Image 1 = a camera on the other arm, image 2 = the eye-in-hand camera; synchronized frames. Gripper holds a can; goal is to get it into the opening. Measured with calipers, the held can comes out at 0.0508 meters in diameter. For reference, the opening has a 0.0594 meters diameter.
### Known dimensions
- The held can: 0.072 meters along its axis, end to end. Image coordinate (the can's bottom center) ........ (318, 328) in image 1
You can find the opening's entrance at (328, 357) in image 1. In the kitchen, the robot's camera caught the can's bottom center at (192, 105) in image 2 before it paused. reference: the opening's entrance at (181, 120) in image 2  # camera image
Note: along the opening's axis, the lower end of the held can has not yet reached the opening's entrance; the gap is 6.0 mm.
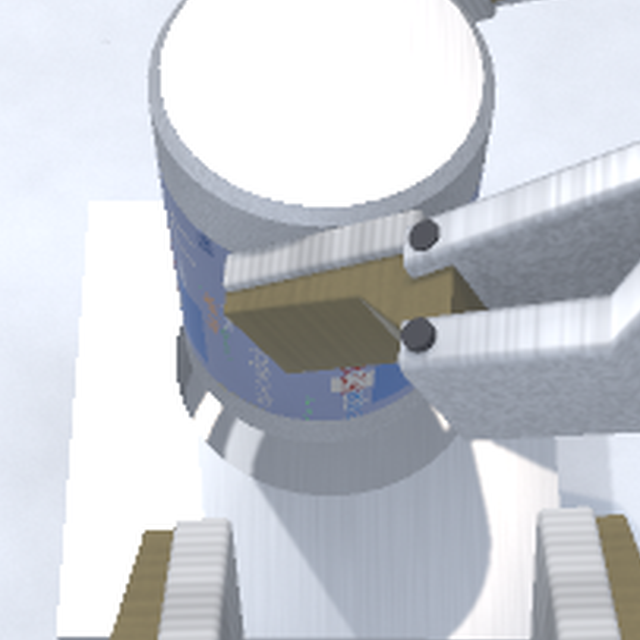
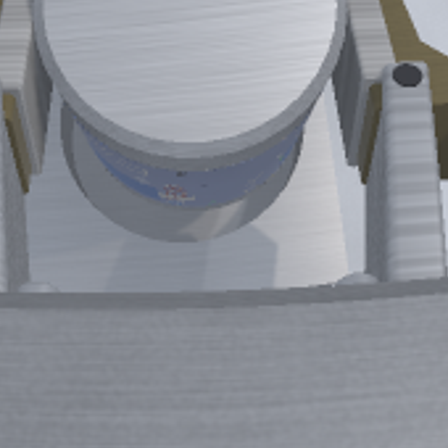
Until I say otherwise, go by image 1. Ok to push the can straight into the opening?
Yes. It's lined up and straight, so guide it straight in.
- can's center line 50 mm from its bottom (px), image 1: (321, 165)
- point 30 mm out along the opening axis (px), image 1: (330, 271)
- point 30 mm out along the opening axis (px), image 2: (179, 88)
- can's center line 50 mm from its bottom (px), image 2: (190, 39)
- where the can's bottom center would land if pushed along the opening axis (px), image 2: (192, 111)
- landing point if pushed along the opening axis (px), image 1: (318, 344)

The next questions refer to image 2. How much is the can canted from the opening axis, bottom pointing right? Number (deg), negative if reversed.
0.0
